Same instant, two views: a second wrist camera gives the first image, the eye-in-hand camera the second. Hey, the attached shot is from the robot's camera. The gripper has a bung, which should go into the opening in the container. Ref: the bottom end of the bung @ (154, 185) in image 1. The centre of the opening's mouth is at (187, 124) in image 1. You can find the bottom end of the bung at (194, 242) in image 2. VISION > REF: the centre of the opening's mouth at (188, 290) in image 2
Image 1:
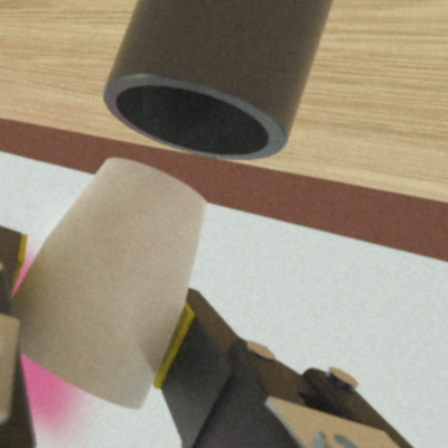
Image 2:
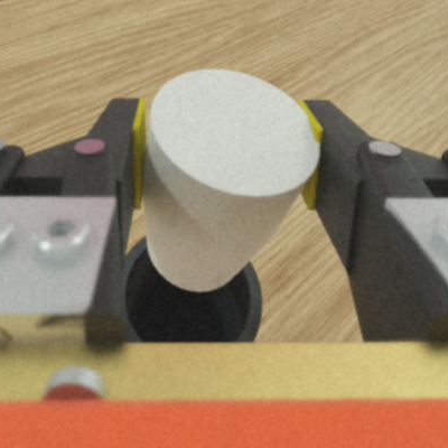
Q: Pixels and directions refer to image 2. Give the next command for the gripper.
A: Tilt the bung's rear end 6 degrees to the left, pivoting on its leading end. Shift the bung 4.6 mm toward the viewer. Then slide it straight in.
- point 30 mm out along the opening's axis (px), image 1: (138, 264)
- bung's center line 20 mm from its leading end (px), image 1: (112, 272)
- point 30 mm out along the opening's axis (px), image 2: (198, 216)
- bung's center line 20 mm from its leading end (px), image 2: (212, 189)
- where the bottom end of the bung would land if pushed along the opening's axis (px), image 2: (190, 272)
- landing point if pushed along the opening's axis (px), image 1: (175, 127)

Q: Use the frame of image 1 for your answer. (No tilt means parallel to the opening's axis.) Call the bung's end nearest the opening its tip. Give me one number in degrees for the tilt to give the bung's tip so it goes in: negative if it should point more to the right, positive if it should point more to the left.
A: +6°

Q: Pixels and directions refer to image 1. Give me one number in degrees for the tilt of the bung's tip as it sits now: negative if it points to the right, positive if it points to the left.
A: -6°
